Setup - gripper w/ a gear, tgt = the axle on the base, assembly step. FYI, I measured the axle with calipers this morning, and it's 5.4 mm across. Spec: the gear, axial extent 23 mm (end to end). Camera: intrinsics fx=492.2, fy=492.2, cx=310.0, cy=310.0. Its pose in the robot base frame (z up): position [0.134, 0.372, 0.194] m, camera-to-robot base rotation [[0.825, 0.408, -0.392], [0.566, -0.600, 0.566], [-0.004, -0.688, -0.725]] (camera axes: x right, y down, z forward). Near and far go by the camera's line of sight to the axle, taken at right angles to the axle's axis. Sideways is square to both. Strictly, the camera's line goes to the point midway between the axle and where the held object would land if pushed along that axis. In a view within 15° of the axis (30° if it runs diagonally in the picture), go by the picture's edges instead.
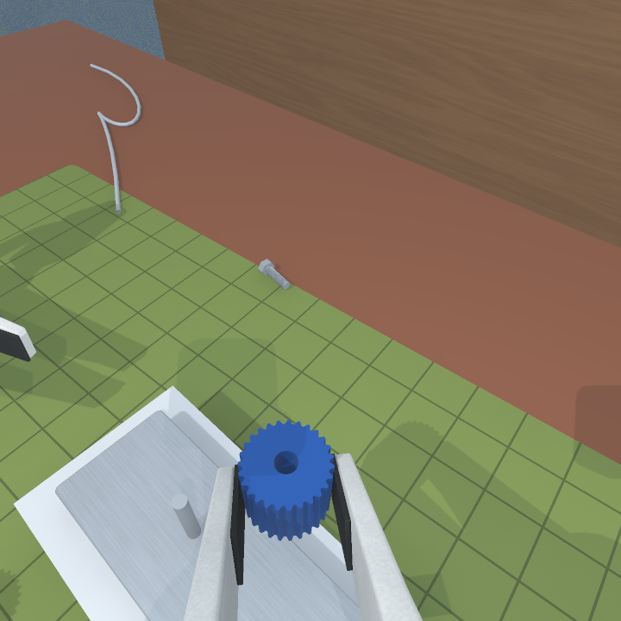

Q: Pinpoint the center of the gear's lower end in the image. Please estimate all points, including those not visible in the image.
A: (287, 495)

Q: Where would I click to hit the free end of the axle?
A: (179, 501)

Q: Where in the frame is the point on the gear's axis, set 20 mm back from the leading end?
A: (286, 467)

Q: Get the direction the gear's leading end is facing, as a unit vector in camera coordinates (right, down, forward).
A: [-0.02, 0.69, 0.72]

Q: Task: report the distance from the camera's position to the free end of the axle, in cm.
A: 18.2 cm

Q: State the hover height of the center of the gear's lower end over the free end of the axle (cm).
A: 0.6 cm

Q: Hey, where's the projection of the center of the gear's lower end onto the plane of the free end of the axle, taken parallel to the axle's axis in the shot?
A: (288, 503)

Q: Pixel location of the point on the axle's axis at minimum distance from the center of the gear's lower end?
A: (175, 494)

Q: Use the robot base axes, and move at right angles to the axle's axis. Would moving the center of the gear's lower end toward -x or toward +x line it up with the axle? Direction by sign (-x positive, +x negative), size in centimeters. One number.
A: 3.0

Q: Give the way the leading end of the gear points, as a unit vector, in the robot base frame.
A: [-0.02, -0.02, -1.00]

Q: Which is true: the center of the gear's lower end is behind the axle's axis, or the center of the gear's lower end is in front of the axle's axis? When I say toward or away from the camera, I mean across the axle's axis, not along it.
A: In front

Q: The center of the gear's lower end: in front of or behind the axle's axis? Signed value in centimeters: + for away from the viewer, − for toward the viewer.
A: -1.4

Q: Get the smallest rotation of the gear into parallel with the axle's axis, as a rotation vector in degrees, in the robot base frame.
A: [1, -1, 0]

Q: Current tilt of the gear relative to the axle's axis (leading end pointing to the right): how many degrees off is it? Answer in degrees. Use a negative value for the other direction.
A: -1

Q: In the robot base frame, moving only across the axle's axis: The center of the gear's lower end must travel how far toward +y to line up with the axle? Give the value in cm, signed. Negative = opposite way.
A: -2.0

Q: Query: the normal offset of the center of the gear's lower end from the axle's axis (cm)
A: 3.6 cm
